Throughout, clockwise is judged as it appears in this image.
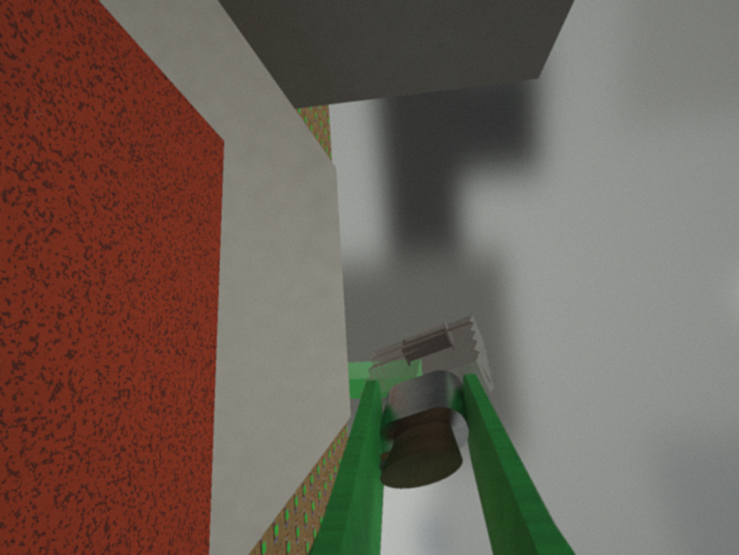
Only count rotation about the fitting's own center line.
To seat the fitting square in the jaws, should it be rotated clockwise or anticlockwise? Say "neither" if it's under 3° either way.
clockwise
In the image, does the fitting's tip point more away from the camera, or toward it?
away
